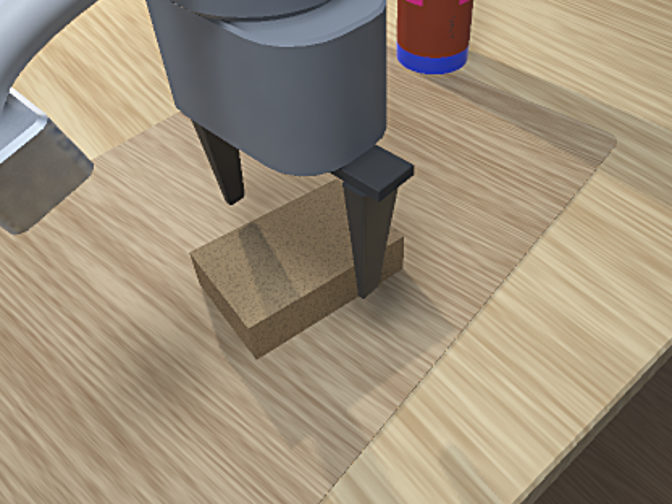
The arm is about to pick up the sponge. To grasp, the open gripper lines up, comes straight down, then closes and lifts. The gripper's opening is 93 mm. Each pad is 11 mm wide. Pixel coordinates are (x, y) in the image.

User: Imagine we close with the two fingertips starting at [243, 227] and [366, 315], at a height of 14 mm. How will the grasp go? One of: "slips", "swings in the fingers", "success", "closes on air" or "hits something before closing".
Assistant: success
